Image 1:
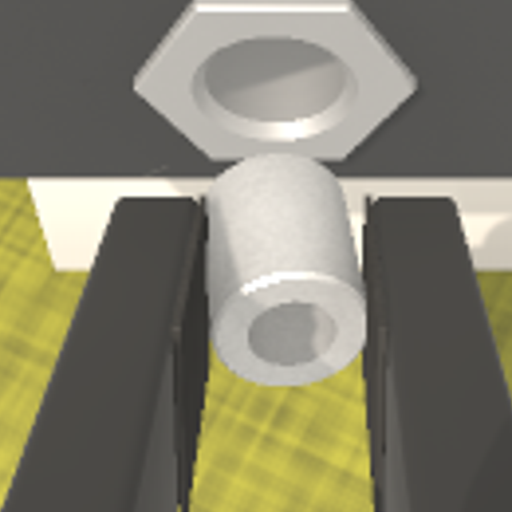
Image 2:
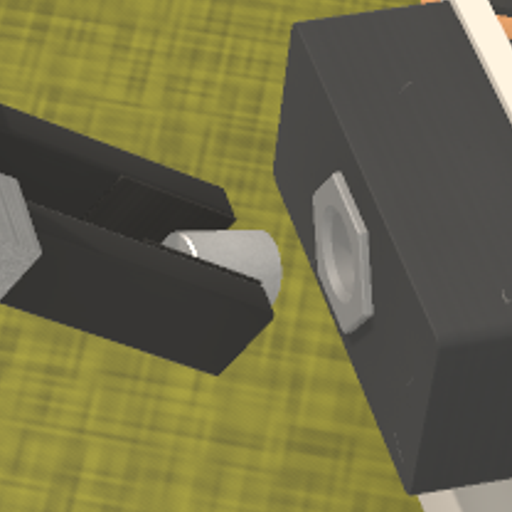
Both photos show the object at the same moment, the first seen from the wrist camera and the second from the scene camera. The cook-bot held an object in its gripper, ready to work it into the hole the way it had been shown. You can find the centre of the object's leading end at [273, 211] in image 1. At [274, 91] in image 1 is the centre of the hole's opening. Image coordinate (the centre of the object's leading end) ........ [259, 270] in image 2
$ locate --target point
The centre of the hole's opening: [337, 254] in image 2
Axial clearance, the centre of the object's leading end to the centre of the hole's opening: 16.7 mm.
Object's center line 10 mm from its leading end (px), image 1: [282, 269]
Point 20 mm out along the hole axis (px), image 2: [244, 268]
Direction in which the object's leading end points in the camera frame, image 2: [0.90, -0.01, 0.44]
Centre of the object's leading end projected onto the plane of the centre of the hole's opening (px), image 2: [337, 258]
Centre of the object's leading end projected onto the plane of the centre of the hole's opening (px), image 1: [276, 96]
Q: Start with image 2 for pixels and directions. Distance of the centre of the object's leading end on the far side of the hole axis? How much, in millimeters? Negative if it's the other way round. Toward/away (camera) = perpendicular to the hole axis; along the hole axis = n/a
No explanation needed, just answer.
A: 1
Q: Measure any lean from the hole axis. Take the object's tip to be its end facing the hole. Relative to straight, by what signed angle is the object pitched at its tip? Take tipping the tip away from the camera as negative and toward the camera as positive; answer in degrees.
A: -17°
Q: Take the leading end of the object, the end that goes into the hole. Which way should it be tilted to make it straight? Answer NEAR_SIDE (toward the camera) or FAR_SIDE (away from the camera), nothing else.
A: NEAR_SIDE
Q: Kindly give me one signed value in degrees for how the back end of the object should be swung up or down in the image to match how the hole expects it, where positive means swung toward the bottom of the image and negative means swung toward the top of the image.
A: +6°
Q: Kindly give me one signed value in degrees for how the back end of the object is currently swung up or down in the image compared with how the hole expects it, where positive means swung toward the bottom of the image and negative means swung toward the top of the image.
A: -6°
